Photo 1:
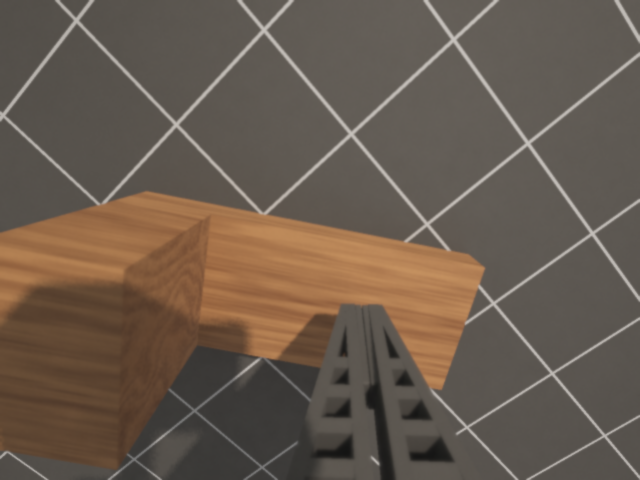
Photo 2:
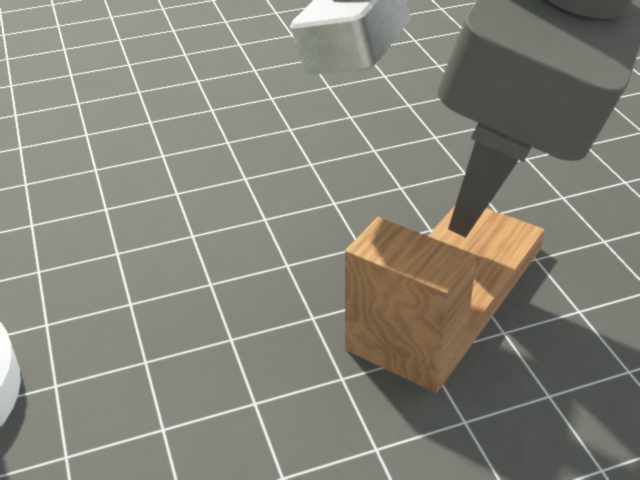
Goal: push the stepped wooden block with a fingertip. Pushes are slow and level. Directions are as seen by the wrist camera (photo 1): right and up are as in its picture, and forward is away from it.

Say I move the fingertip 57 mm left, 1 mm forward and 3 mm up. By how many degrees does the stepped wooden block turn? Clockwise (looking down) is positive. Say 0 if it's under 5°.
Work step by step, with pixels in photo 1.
The push goes from (360, 316) to (162, 306).
In photo 1, it goes mostly left.
The center of mass is at (229, 299). Projected to the push's height, it's at (222, 310).
The push's line passes through the center of mass.
Pushing left, through the center of mass, slides it with almost no turn.
Answer: 0

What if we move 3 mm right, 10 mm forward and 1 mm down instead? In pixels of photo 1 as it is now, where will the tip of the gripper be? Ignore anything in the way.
(367, 313)
